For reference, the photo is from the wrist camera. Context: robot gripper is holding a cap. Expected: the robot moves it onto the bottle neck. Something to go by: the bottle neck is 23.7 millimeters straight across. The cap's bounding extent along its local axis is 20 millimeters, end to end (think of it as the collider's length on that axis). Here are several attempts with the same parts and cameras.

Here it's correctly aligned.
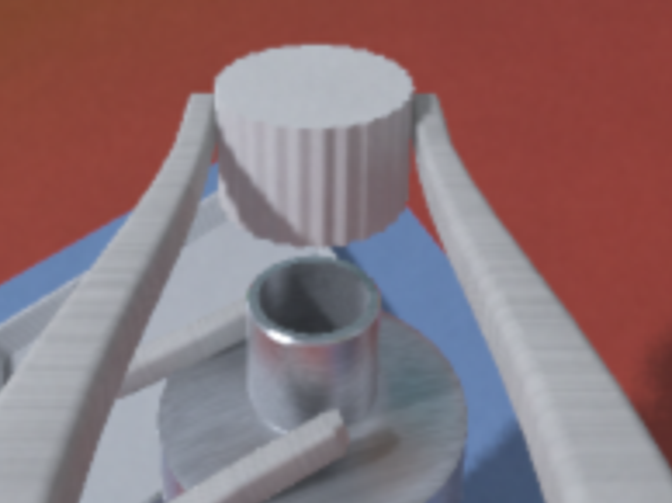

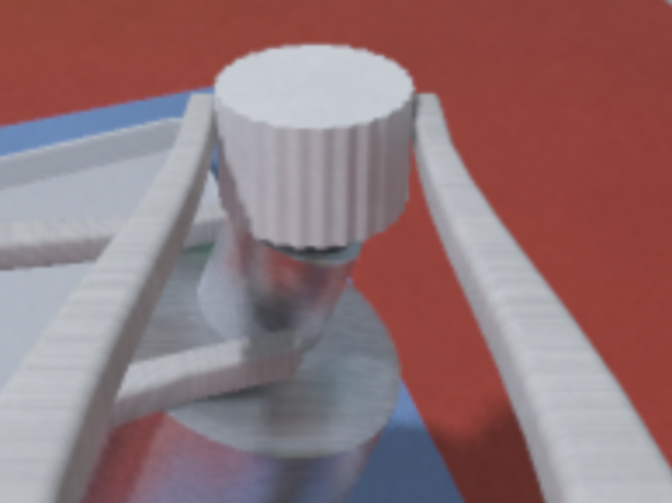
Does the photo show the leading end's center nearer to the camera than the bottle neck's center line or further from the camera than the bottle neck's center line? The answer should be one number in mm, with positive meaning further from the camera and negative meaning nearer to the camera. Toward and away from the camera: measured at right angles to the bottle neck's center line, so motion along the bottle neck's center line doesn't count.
-1.9
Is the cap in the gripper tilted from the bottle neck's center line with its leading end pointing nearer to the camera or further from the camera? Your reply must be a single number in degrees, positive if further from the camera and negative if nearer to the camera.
6
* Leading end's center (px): (313, 191)
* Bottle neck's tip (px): (300, 216)

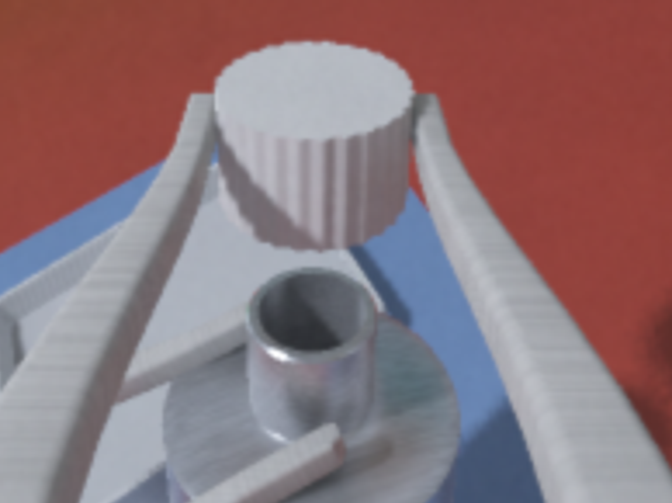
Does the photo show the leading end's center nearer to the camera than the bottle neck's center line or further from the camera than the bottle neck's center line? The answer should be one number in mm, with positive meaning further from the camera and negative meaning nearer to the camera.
0.2
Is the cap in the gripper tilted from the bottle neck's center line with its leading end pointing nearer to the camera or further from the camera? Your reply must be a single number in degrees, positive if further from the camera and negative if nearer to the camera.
0
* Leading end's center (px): (313, 189)
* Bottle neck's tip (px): (311, 310)

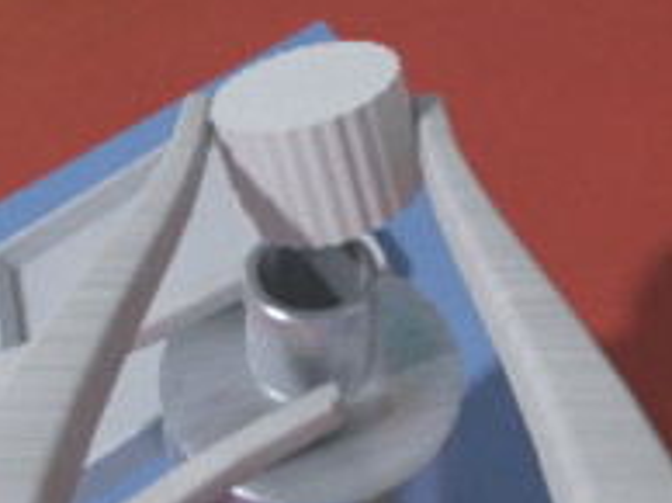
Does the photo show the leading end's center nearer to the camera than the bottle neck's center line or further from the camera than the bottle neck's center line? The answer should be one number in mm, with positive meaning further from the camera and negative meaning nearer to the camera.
0.7
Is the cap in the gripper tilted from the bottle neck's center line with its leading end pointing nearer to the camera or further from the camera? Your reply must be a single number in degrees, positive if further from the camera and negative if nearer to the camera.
-8
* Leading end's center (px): (333, 189)
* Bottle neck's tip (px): (311, 268)

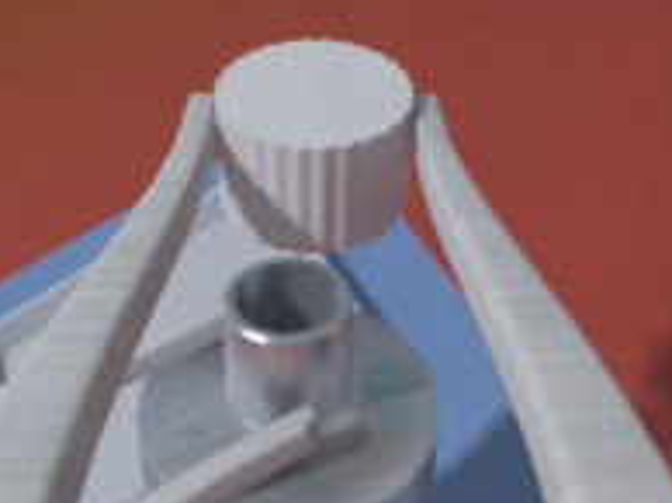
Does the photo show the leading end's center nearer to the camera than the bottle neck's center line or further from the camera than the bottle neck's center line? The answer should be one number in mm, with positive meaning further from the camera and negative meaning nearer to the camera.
-1.8
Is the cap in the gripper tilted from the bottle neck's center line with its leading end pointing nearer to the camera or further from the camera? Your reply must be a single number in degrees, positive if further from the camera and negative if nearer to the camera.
8
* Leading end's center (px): (313, 188)
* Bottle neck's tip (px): (288, 295)

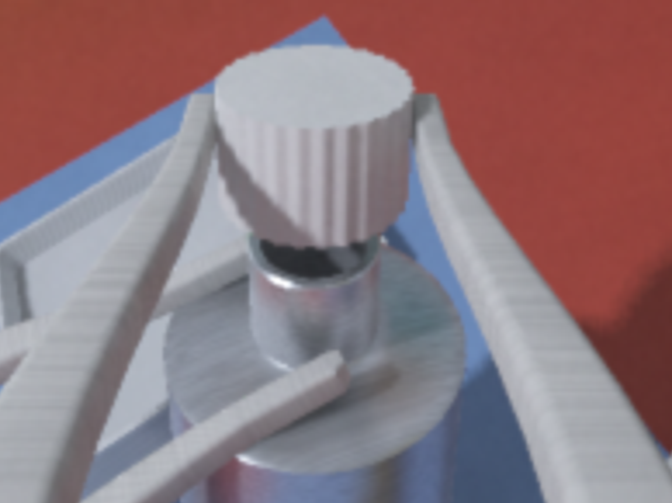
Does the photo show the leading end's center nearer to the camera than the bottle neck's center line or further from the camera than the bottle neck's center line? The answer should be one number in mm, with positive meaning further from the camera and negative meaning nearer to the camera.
-2.5
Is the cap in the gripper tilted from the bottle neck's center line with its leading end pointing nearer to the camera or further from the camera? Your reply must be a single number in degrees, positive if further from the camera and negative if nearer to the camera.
-7
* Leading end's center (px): (313, 191)
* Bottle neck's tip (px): (314, 238)

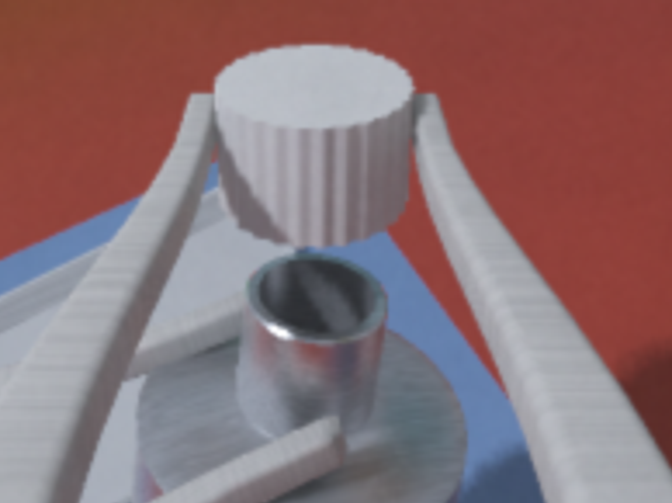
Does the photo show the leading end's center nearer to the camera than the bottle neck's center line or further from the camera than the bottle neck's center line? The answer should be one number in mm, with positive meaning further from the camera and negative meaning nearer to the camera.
6.9
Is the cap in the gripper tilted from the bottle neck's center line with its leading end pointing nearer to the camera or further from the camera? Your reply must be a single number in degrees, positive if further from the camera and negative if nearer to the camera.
3
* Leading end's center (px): (313, 191)
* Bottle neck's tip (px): (317, 293)

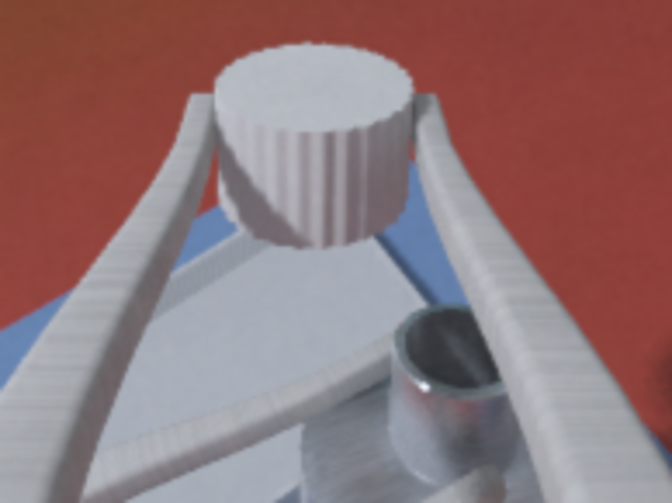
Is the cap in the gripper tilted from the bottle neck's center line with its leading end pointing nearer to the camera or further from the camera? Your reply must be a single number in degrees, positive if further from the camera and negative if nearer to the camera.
1
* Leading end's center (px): (313, 191)
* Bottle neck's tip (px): (459, 346)
